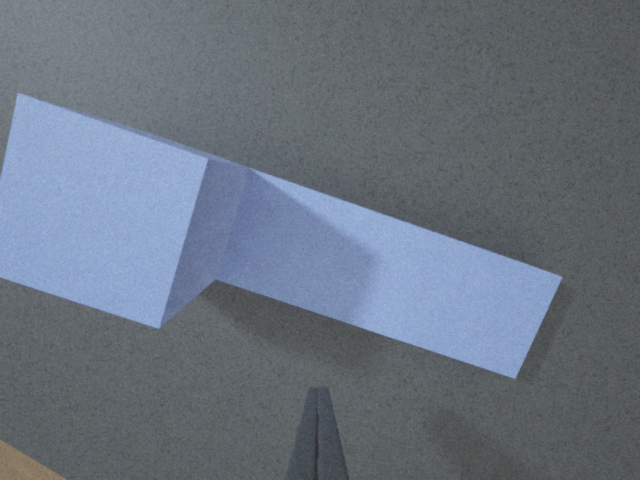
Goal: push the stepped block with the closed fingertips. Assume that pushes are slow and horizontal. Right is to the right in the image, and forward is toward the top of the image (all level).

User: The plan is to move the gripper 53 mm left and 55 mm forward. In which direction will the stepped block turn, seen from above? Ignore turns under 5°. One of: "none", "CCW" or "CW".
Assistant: CW

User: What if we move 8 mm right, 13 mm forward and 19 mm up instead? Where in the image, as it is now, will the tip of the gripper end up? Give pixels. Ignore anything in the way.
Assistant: (354, 401)

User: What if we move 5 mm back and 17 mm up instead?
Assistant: (317, 465)
